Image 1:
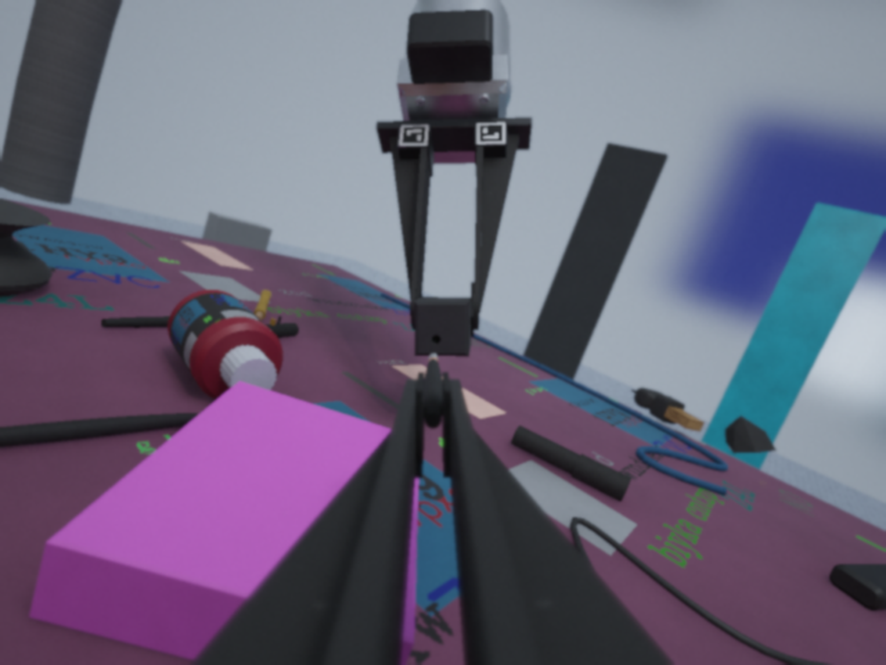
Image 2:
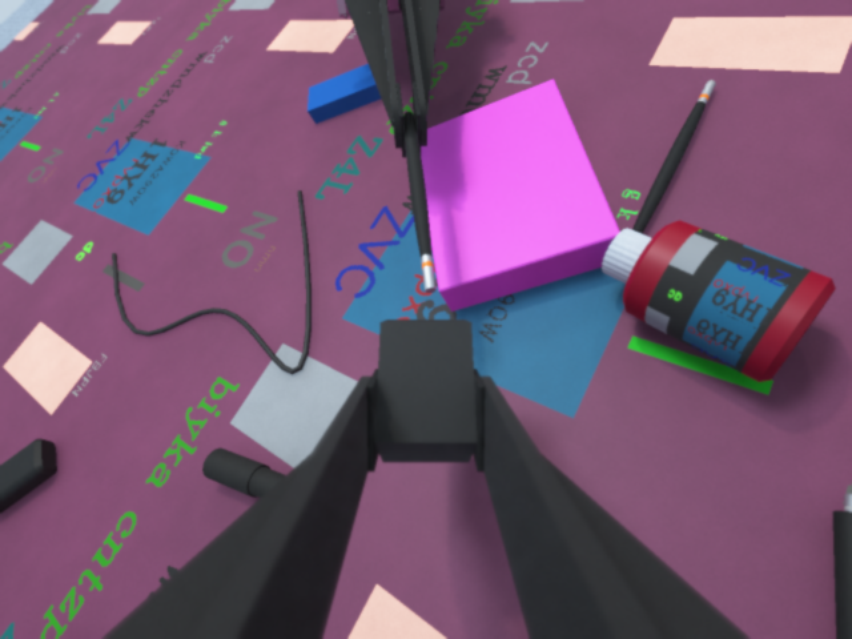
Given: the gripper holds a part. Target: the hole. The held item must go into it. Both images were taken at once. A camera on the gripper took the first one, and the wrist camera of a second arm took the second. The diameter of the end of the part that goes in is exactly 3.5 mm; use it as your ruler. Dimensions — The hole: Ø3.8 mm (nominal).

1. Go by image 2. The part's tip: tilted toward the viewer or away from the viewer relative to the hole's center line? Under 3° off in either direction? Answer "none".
none

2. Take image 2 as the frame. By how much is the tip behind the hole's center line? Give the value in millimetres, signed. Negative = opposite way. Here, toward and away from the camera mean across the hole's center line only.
4.2

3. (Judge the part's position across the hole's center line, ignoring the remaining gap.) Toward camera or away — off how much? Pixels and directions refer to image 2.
4.2 mm away from the camera.

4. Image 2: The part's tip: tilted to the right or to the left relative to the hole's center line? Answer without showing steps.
Right

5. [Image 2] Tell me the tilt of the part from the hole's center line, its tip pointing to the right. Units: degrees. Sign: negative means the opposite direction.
6
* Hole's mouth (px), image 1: [436, 339]
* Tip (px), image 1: [433, 357]
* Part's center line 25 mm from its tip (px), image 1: [433, 371]
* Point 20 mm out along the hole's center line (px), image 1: [431, 347]
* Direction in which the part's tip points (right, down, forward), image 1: [-0.02, -0.13, 0.99]
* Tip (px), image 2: [430, 290]
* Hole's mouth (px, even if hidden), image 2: [433, 343]
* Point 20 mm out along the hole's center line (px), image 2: [433, 283]
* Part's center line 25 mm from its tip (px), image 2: [422, 226]
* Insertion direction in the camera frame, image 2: [0.00, 0.89, -0.45]
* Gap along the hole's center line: 20.0 mm
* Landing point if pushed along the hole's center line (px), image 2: [430, 349]
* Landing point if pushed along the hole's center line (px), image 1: [438, 349]

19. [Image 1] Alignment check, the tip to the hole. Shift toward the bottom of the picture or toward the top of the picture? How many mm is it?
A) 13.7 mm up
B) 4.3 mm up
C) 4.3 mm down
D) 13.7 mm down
B

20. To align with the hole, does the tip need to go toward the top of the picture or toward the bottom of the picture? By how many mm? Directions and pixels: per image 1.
4.3 mm up
